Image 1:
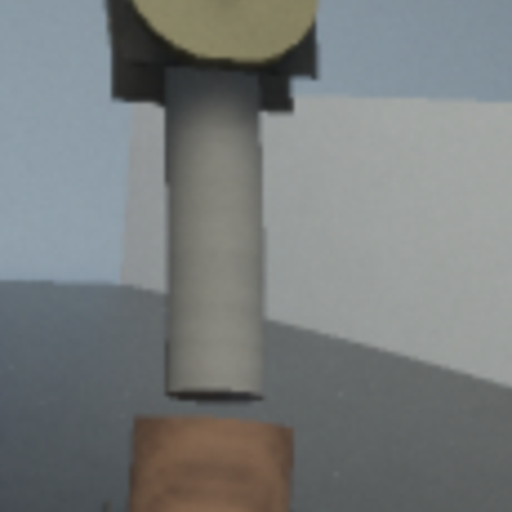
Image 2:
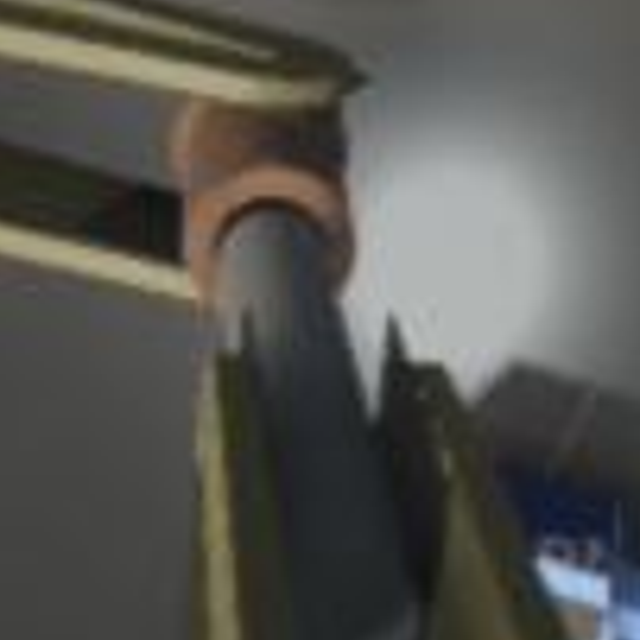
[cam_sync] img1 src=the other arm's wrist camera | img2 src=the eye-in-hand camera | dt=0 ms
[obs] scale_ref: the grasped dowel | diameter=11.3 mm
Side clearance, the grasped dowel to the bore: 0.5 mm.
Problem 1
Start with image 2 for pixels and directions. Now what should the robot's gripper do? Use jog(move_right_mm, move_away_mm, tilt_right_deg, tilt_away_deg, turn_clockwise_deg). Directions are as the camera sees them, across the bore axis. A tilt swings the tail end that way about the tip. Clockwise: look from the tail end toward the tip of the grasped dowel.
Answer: jog(0.0, 0.1, -2, 2, 0)
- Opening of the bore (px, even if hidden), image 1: [214, 424]
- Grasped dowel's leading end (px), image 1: [214, 396]
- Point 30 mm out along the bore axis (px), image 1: [224, 166]
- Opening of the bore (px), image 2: [271, 249]
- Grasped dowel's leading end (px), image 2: [272, 261]
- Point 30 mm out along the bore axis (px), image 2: [283, 388]
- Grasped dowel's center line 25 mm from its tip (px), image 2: [294, 369]
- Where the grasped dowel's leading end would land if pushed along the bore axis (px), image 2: [271, 248]
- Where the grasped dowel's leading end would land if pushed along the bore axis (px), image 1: [213, 424]
